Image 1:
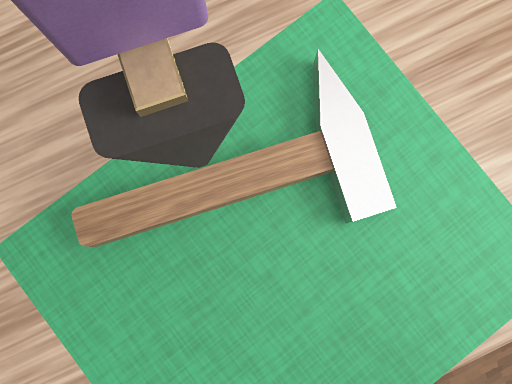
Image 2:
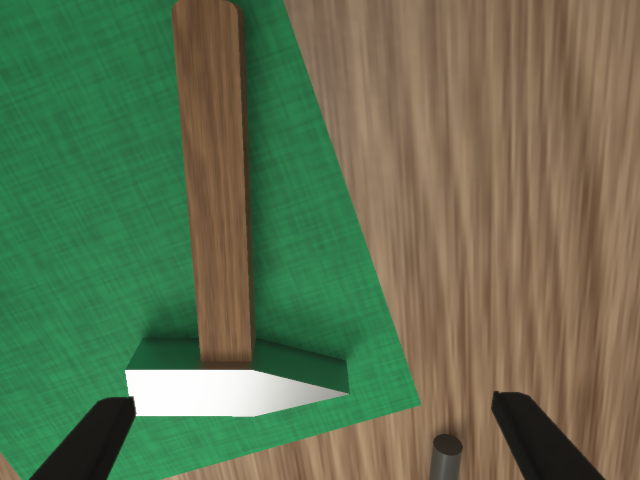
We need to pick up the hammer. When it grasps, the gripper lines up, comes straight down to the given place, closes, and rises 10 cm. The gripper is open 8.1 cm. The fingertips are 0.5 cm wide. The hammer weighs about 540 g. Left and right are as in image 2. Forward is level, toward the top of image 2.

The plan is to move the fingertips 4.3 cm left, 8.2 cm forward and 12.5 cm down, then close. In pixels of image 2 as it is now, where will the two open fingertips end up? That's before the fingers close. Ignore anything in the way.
(96, 22) and (304, 21)

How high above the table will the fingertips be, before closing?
1.2 cm

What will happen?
It swings in the fingers, since they grip too far from its center of mass.

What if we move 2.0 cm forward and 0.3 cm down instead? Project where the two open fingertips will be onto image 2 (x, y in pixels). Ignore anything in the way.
(127, 319) and (497, 314)

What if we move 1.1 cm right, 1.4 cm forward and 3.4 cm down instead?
(208, 282) and (498, 279)
